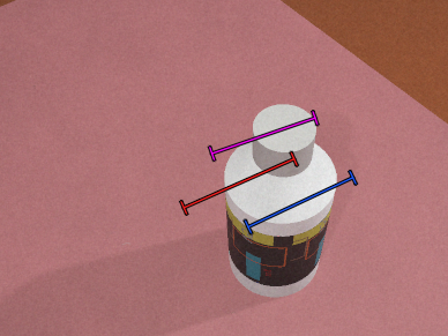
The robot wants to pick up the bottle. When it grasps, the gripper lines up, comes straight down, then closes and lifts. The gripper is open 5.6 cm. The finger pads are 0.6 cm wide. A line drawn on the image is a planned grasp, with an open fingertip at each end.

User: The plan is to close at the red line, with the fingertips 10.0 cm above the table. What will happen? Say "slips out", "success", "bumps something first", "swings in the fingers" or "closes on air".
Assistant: bumps something first
